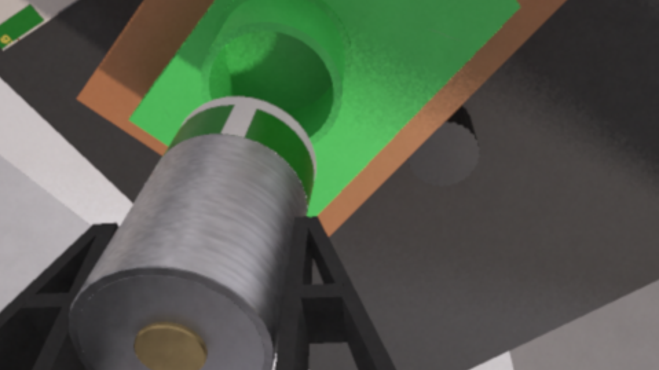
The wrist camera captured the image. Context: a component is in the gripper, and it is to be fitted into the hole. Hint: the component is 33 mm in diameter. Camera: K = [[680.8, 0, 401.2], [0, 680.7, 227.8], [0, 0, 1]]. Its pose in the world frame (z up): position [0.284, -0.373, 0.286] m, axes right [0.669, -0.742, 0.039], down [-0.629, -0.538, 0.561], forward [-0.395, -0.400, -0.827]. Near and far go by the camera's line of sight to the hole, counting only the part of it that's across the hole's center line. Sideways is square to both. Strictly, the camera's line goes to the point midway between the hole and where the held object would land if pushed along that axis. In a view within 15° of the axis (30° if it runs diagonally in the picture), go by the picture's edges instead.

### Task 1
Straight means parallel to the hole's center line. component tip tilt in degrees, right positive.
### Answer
2
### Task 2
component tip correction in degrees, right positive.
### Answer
-2
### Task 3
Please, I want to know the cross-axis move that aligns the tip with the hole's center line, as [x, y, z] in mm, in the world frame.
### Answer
[1.3, -0.6, 0.0]
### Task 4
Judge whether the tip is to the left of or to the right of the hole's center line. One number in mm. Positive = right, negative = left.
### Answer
-1.0
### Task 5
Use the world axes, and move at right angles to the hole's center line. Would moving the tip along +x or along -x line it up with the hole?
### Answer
+x
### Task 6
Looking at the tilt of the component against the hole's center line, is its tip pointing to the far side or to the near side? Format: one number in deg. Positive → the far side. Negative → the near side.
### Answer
-2
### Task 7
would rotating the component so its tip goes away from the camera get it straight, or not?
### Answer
yes
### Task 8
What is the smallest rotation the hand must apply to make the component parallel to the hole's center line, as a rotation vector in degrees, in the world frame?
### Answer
[2, 3, 0]
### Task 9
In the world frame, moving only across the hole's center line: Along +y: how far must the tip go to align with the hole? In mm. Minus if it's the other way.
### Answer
-0.6
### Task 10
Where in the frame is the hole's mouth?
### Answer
(271, 91)
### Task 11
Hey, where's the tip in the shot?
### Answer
(246, 161)
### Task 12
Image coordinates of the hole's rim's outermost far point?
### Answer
(255, 143)
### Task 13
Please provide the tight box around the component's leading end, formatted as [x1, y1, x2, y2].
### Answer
[175, 96, 316, 218]
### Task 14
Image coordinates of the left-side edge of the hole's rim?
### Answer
(210, 71)
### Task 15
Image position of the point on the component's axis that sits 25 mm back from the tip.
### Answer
(222, 221)
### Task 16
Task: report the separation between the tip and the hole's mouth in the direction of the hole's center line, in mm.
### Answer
39.7
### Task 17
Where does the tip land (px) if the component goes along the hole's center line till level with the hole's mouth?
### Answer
(267, 93)
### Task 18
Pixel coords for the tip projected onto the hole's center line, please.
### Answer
(251, 158)
